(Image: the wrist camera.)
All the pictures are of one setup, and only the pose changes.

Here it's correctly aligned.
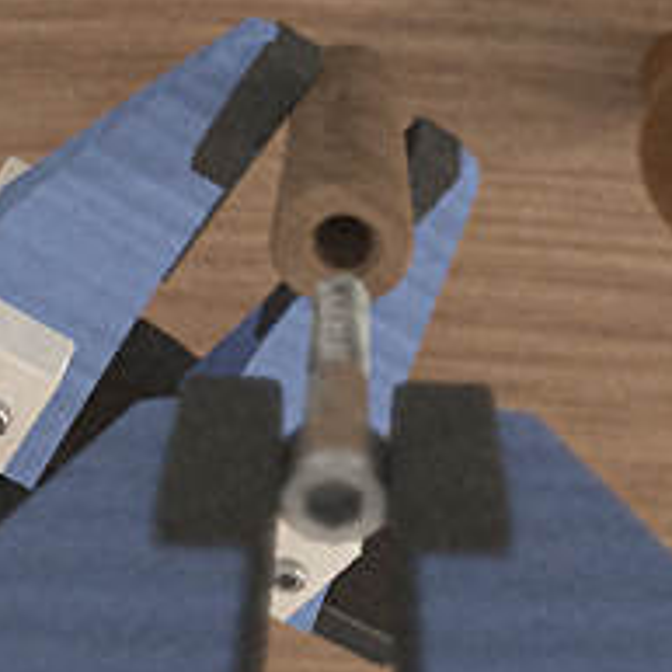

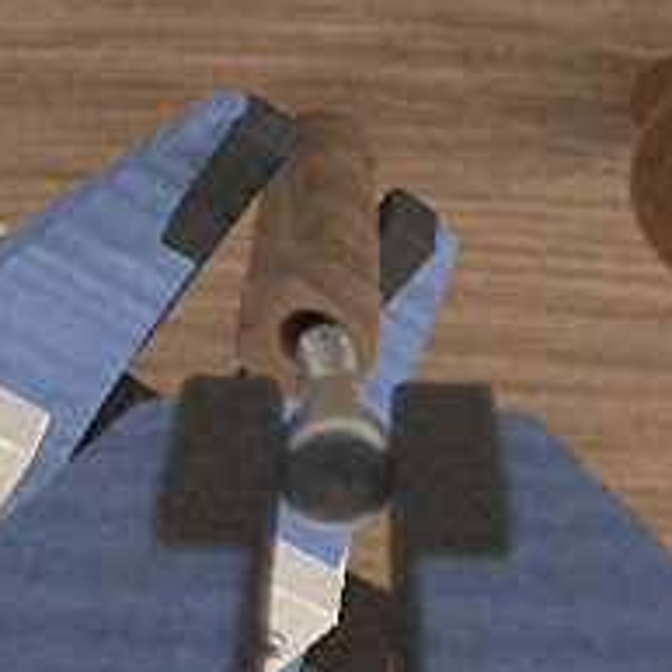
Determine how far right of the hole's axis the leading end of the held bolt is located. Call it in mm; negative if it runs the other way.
+1.2

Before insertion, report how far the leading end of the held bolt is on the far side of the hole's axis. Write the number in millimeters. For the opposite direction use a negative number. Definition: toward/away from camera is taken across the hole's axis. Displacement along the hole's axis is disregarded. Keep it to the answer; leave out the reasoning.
-1.8
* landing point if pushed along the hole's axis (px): [326, 322]

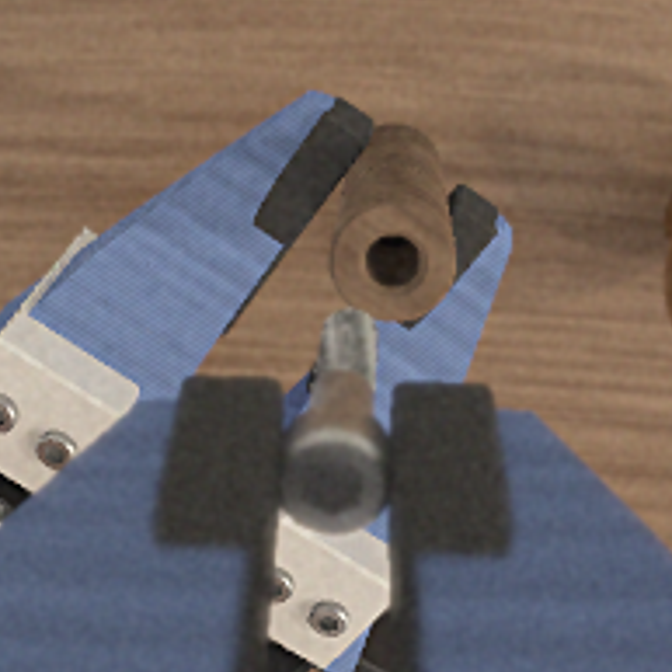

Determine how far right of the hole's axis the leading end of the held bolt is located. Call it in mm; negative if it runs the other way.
-2.9

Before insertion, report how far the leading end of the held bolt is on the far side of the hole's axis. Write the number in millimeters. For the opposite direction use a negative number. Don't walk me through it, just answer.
-0.5
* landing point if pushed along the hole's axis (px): [359, 255]

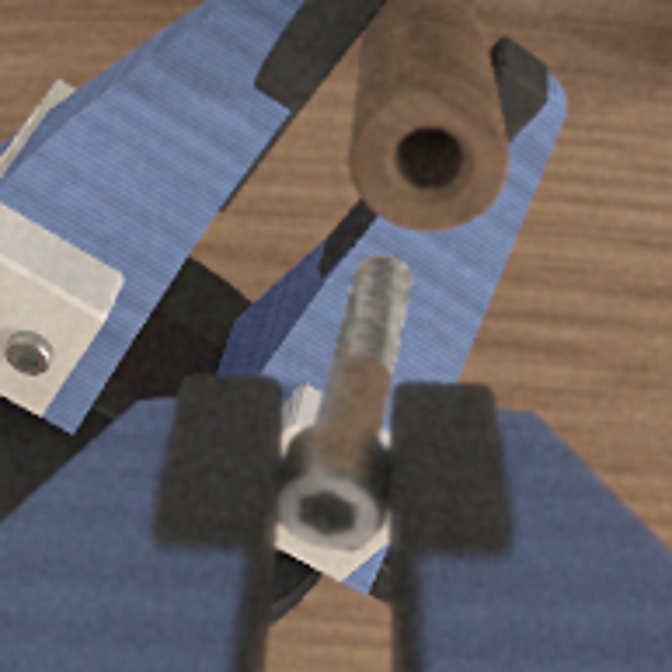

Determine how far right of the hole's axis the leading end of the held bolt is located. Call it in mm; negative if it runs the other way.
-3.1

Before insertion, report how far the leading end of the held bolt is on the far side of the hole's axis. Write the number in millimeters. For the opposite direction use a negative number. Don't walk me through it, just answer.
+7.0
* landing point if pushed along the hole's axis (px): [384, 252]

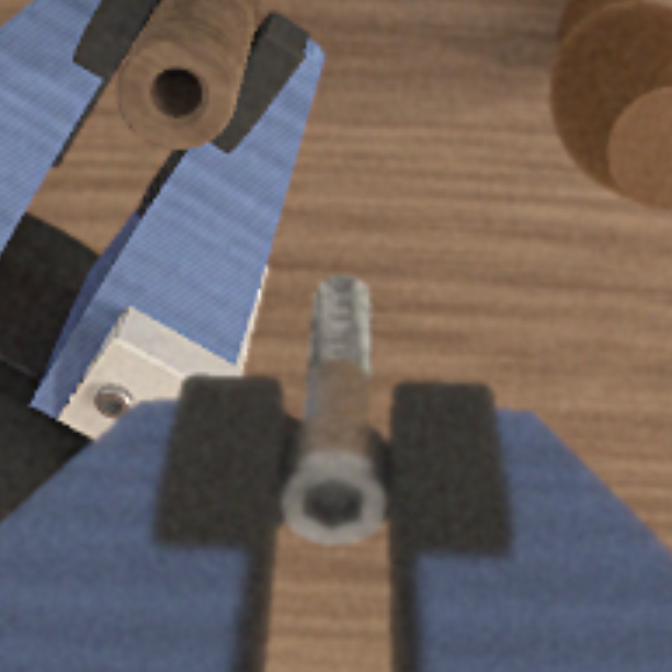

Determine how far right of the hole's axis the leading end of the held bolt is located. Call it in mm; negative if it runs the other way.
+15.6

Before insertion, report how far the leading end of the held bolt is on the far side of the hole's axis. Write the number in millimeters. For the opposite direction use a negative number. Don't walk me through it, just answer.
+2.6
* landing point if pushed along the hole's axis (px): [340, 150]

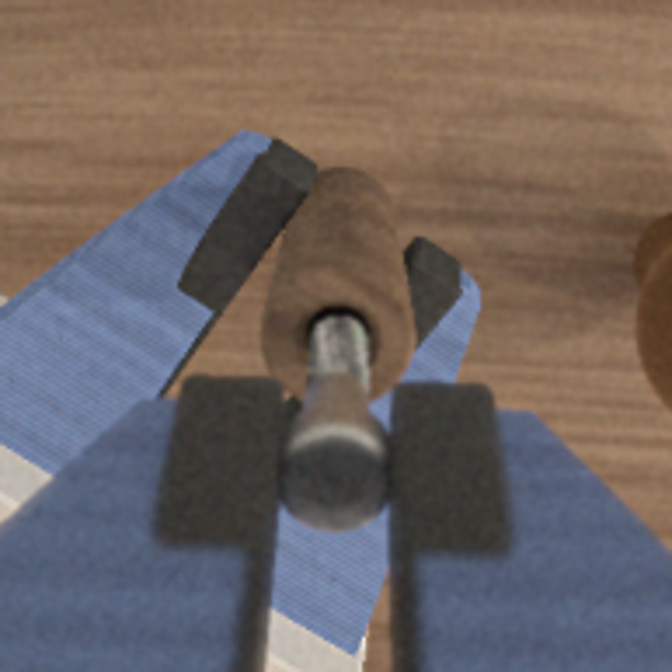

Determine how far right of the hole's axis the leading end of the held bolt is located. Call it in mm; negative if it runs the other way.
+0.1

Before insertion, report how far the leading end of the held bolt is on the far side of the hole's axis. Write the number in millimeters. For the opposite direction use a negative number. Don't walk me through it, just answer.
+0.1
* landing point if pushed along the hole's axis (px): [339, 341]

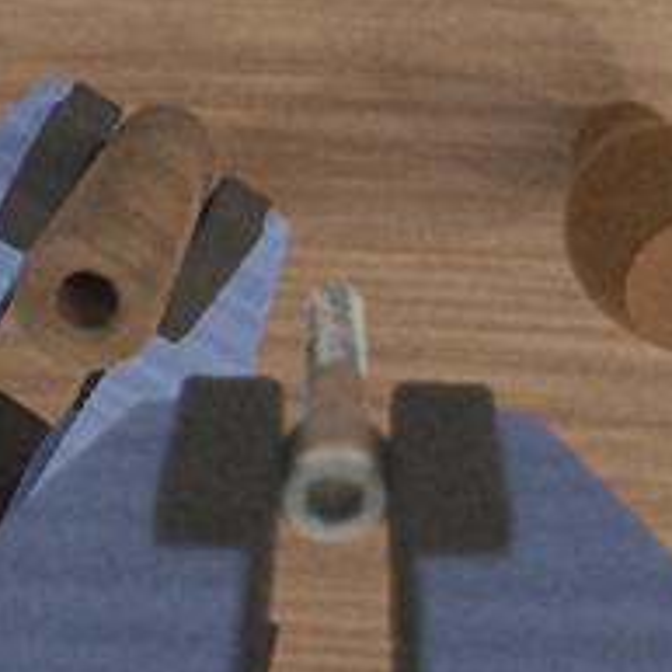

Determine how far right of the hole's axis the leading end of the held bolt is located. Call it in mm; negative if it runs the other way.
+17.1

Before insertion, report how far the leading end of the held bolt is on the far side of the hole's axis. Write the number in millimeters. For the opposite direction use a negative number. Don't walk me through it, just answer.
-5.9
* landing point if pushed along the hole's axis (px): [336, 297]

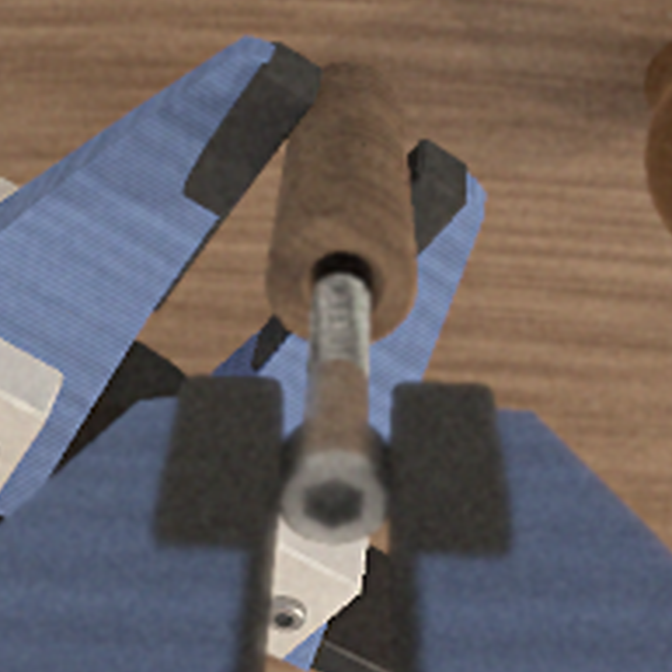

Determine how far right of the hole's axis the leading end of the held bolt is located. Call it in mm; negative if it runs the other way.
0.0

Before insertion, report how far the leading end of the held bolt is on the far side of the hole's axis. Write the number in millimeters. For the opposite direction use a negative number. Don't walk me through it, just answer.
-0.2
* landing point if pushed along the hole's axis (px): [341, 282]
